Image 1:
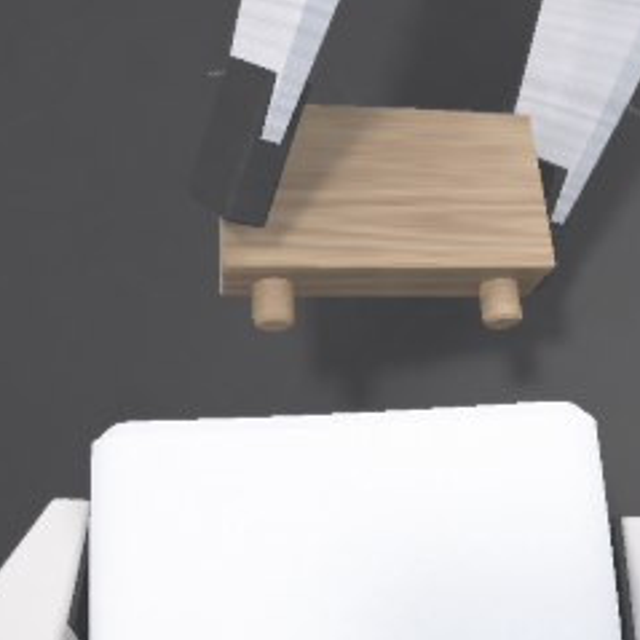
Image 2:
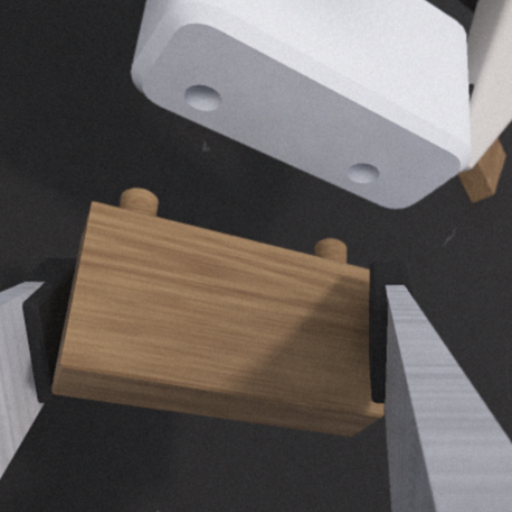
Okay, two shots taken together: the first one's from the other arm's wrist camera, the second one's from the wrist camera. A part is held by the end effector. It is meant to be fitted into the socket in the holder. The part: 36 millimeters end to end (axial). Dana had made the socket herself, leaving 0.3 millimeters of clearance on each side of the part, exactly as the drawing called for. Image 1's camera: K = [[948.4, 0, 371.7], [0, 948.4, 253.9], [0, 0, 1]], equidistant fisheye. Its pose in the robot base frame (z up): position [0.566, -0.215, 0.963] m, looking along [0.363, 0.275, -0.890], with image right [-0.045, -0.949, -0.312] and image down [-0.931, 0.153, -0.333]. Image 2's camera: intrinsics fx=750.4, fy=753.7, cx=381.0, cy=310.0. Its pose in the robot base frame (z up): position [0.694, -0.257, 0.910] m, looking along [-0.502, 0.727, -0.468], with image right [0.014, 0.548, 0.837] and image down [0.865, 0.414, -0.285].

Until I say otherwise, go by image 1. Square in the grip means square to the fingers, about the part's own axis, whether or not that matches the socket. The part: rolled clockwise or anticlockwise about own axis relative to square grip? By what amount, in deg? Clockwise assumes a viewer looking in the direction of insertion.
Clockwise, 25°
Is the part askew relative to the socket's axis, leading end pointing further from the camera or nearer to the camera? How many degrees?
Further, 2°
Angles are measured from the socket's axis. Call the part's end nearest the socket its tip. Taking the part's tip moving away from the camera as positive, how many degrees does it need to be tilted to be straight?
-2°
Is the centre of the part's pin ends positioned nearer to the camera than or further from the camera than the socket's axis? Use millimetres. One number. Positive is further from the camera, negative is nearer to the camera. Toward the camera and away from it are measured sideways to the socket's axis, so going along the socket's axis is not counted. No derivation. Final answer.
4.7
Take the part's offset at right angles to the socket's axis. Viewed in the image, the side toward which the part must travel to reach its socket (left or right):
Left
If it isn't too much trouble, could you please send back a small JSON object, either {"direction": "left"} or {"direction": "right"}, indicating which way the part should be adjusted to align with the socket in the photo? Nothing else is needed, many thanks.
{"direction": "left"}
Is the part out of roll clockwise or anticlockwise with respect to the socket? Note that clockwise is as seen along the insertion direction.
Anticlockwise
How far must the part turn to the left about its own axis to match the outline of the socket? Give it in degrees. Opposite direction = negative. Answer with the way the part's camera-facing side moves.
10
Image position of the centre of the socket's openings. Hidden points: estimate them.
(360, 444)
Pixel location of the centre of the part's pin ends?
(392, 324)
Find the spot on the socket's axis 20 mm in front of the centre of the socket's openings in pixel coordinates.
(353, 316)
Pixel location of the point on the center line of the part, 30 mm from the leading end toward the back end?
(376, 157)
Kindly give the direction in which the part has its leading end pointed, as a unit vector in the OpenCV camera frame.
[0.08, 0.91, -0.40]
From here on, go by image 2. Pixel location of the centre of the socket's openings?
(288, 138)
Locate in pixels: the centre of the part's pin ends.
(240, 222)
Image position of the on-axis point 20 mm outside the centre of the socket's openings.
(280, 223)
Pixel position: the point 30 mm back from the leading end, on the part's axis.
(227, 371)
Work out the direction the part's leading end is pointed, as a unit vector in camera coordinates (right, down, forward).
[-0.01, -0.89, 0.46]
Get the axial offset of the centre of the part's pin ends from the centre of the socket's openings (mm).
20.0 mm
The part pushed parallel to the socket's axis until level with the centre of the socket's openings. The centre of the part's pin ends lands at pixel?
(250, 137)
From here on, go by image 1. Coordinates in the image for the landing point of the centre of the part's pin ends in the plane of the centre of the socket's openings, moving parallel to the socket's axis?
(401, 449)
